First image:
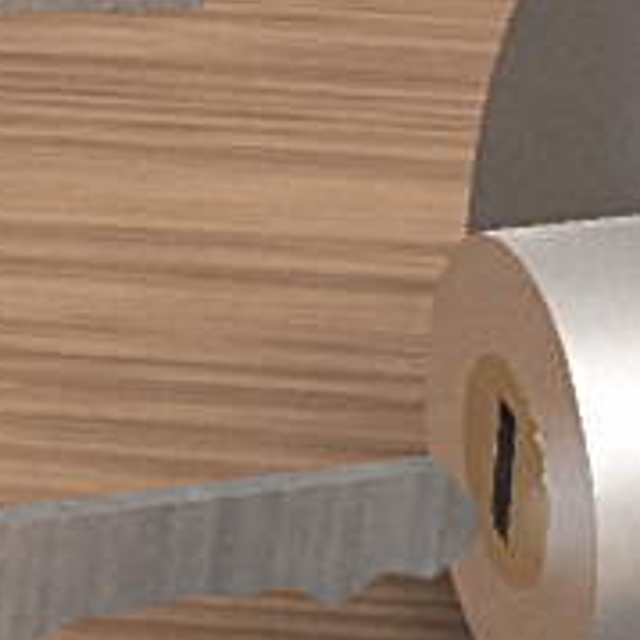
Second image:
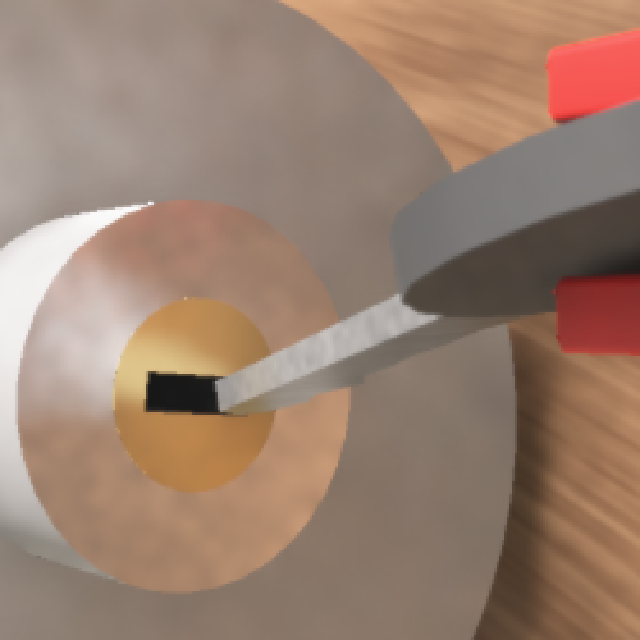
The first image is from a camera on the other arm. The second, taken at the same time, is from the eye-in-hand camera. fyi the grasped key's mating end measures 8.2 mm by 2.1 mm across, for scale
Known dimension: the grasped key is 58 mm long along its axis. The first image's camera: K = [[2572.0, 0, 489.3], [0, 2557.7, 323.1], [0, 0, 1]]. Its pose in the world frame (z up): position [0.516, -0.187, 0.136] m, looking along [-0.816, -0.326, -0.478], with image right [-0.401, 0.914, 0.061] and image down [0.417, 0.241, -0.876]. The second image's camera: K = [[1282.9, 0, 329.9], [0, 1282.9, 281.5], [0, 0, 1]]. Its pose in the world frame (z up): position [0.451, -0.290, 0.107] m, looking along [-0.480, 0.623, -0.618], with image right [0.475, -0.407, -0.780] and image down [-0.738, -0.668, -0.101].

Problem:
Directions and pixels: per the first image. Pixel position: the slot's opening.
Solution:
(504, 471)

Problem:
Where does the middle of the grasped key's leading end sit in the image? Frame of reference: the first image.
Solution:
(468, 521)

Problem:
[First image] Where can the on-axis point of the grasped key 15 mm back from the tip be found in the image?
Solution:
(248, 551)

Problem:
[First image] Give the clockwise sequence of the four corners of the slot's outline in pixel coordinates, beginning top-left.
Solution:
(500, 394), (517, 418), (507, 547), (491, 522)

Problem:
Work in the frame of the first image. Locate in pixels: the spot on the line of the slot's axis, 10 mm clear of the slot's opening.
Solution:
(342, 494)

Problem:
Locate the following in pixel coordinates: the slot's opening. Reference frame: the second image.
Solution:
(198, 394)

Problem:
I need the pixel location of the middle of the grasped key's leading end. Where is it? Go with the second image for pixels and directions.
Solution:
(251, 399)

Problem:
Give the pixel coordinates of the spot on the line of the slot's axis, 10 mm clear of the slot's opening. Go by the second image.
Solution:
(280, 400)

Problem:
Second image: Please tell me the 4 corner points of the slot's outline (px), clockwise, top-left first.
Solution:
(147, 371), (250, 378), (248, 416), (144, 411)

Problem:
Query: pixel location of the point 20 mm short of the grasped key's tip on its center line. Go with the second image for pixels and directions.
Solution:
(395, 337)

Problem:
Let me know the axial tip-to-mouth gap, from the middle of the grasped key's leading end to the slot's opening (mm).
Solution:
2.0

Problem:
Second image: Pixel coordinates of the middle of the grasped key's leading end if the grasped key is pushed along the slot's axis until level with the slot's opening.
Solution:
(235, 398)

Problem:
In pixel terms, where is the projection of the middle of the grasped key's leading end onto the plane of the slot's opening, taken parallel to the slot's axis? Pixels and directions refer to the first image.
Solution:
(500, 516)

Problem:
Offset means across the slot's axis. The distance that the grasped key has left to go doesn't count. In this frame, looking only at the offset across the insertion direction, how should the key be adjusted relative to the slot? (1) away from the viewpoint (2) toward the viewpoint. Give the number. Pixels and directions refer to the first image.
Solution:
2

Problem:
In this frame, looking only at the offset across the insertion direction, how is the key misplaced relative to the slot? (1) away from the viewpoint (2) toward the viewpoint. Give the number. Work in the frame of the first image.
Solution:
1

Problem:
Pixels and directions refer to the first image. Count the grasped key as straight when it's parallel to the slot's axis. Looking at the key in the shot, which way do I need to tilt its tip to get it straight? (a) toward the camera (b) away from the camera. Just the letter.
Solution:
a

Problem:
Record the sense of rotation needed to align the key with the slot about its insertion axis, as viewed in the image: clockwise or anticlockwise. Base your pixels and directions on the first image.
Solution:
clockwise

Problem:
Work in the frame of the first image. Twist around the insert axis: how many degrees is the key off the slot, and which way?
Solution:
7°, counterclockwise

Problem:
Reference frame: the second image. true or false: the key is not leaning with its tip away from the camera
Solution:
false

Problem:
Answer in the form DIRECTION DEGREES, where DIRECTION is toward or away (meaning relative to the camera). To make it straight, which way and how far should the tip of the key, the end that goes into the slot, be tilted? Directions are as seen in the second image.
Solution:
toward 10

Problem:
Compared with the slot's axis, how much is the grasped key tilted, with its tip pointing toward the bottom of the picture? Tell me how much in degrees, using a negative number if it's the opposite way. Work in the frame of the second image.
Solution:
12

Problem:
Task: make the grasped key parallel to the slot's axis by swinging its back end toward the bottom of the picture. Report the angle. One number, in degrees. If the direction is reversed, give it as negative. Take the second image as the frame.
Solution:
12

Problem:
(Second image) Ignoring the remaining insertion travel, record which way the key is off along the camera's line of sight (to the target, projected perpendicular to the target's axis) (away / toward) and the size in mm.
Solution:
Away, 3.2 mm
